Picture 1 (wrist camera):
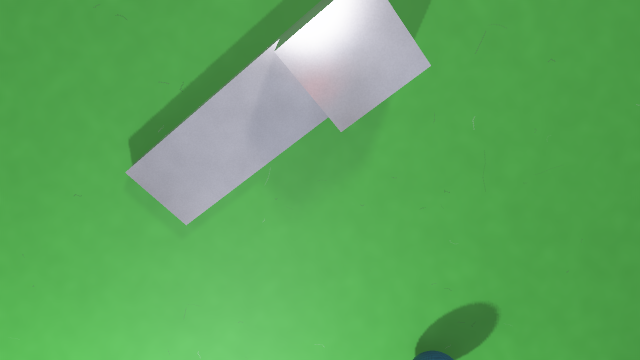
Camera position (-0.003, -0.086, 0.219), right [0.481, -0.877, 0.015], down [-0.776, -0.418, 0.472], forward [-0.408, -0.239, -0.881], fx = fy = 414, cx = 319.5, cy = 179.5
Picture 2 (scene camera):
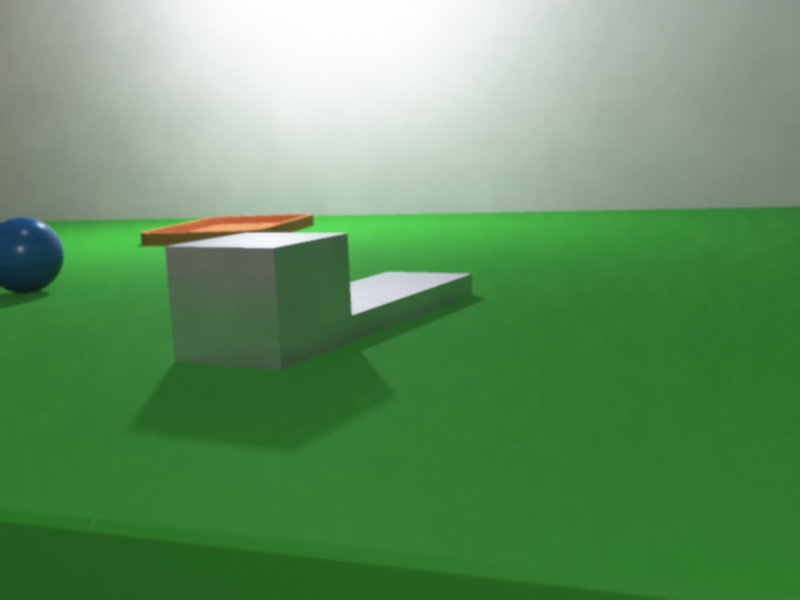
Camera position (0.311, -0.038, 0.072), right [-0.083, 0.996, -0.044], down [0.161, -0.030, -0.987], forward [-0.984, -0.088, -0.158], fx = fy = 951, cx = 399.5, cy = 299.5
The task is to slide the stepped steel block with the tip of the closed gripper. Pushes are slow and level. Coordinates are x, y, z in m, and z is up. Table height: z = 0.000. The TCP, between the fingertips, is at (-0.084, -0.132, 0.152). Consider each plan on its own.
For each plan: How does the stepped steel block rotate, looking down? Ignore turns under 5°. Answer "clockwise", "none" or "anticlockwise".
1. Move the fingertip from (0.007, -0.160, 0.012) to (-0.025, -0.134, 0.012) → none
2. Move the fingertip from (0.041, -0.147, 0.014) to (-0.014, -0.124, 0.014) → none
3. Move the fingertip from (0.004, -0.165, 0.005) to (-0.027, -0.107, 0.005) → anticlockwise
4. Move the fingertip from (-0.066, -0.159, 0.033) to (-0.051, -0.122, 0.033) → anticlockwise
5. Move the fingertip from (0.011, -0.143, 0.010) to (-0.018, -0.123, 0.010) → none
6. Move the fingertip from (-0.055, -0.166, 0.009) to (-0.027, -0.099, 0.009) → anticlockwise
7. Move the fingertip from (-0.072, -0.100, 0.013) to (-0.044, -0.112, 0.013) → none
